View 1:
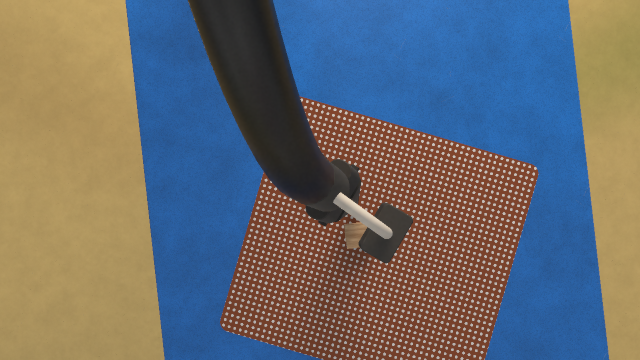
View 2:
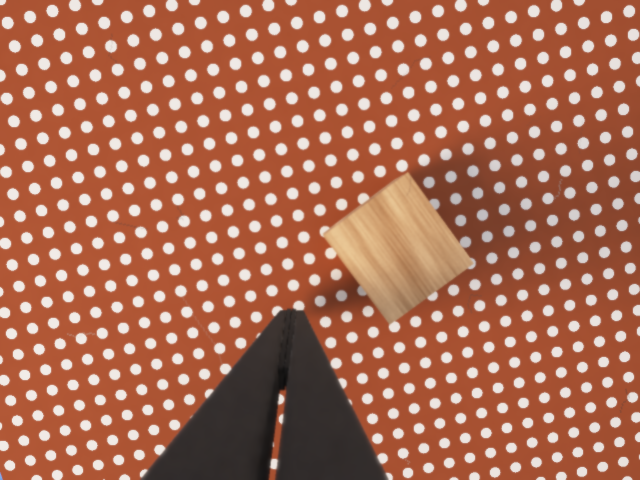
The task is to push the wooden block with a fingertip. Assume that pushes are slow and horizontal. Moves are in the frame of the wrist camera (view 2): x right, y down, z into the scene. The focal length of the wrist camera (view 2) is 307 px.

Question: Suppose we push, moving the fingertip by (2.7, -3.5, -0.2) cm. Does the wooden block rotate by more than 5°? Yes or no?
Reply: Yes
